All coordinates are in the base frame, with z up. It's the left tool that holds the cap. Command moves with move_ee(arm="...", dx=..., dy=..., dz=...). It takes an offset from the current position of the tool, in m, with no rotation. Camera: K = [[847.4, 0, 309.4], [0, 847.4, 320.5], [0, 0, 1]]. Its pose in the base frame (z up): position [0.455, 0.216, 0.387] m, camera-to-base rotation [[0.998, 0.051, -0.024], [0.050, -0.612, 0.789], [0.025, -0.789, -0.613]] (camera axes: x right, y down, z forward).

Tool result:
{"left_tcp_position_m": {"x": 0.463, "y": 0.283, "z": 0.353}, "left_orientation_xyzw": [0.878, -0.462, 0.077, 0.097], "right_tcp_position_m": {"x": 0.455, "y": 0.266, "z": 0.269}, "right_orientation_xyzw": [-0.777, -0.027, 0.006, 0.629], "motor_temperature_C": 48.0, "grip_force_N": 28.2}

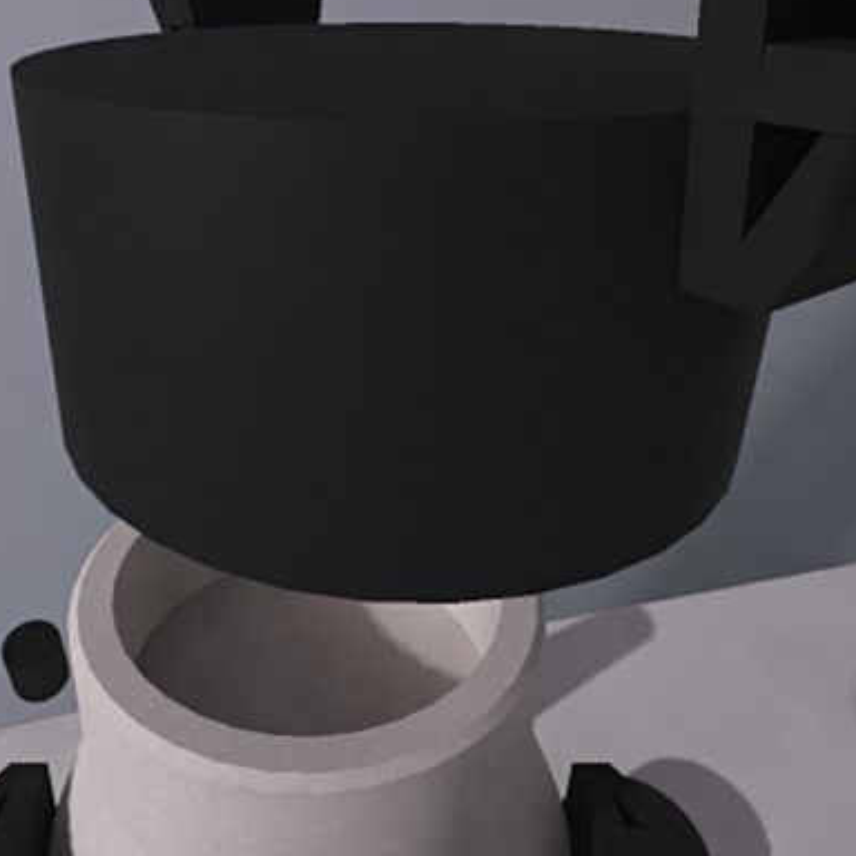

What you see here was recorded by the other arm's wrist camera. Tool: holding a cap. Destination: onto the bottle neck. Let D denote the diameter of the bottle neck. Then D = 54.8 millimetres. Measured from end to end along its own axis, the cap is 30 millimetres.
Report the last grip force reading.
28.2 N

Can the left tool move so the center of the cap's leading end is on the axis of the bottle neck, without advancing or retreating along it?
move_ee(arm="left", dx=-0.008, dy=0.008, dz=-0.002)
